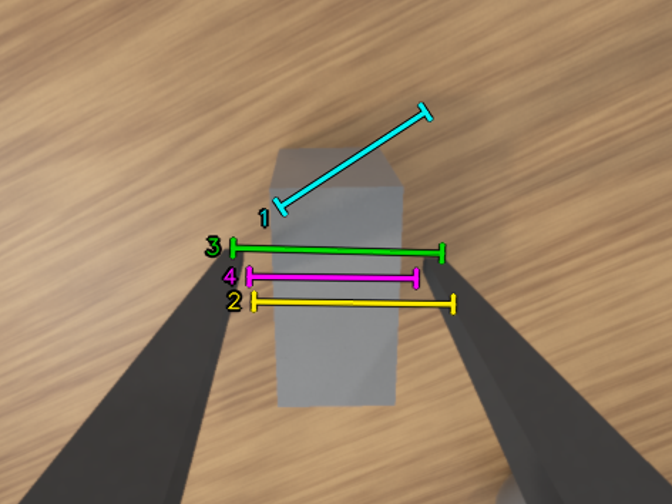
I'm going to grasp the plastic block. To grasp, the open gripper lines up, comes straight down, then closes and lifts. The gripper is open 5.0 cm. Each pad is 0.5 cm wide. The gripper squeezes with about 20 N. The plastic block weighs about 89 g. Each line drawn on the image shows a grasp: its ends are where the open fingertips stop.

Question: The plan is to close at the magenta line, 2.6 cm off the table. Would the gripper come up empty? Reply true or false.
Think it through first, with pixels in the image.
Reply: Open fingertips: [249, 276] and [416, 278]
Way in: clear.
The fingers overlap it by 2.2 cm from their tips.
Width at the pads: 3.2 cm
Once gripped, the pads press on it head-on.
Weight: about 89 g
Center of mass: [332, 266], 0.3 cm horizontally from the middle of where it's gripped
The pads can hold that.
Answer: false
